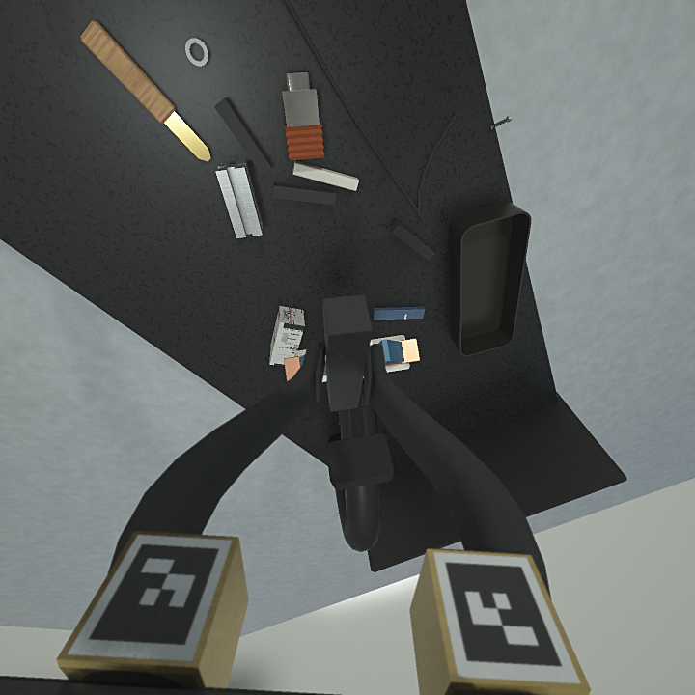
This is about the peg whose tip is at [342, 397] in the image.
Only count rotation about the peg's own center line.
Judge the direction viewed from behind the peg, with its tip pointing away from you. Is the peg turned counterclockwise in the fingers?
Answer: yes
